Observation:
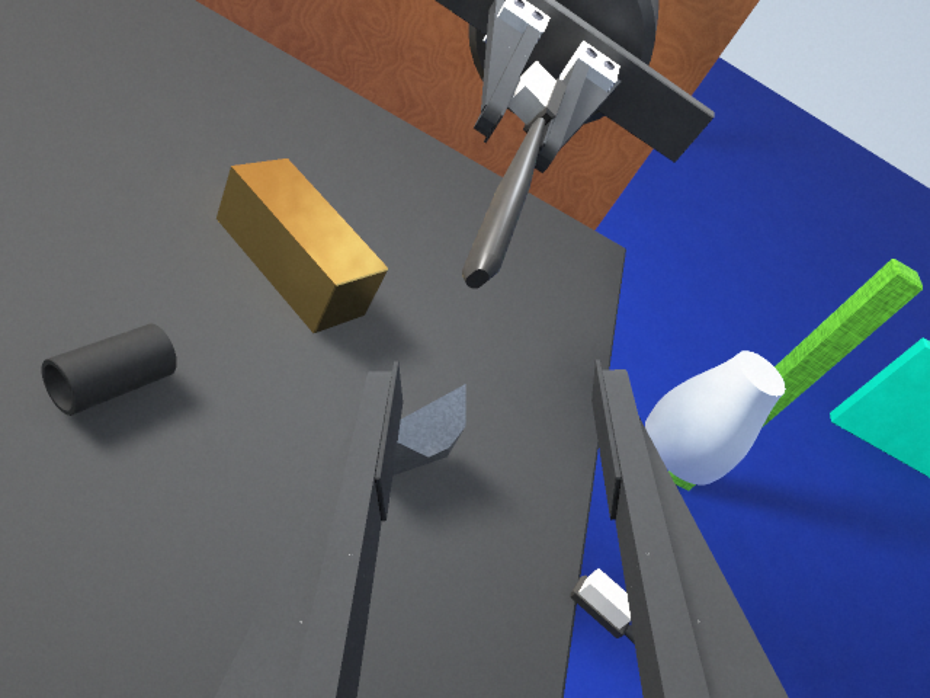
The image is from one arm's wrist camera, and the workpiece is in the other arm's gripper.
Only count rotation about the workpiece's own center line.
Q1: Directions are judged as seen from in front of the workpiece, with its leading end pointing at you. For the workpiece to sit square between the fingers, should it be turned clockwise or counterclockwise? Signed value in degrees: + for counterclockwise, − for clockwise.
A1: 12.4
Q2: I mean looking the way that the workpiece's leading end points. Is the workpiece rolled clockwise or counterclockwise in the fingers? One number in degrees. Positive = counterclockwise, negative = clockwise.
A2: 12.4
